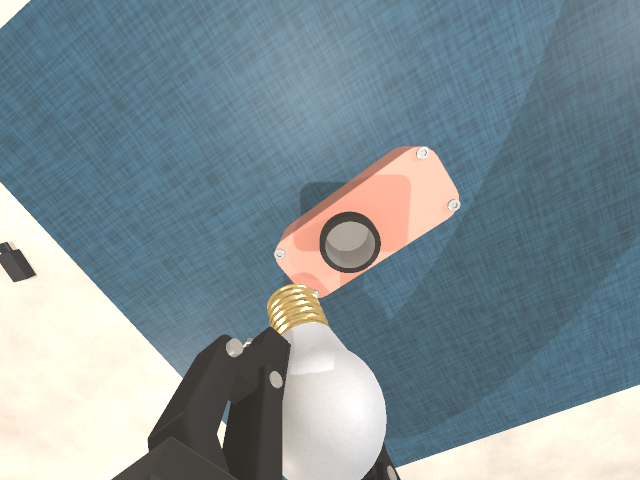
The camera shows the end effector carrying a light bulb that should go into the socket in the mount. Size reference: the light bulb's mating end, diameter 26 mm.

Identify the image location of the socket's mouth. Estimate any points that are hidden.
(350, 245)

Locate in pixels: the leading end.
(291, 302)

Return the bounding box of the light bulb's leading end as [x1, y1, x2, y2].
[268, 284, 314, 319]

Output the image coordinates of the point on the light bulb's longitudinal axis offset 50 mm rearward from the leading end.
(320, 400)

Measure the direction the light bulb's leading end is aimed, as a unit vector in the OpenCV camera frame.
[-0.29, -0.50, 0.82]

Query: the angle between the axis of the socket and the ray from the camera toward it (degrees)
21°

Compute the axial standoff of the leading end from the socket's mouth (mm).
18.0 mm

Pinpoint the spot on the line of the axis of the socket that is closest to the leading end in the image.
(353, 258)

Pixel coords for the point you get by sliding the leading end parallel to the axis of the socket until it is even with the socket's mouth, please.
(295, 285)

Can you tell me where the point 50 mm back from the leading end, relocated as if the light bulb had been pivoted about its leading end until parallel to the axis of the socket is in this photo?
(273, 385)

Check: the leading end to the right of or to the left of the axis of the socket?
Left

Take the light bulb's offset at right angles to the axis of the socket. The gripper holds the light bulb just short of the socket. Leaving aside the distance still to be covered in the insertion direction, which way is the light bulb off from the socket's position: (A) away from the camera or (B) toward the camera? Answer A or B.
A

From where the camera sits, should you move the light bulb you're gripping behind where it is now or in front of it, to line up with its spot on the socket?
In front

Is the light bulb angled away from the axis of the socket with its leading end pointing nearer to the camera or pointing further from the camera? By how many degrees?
Nearer, 12°

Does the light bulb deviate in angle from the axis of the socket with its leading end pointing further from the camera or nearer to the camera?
Nearer

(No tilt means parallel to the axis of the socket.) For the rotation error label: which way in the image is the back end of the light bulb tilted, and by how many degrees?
Right, 19°

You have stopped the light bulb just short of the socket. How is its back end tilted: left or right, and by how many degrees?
Right, 19°
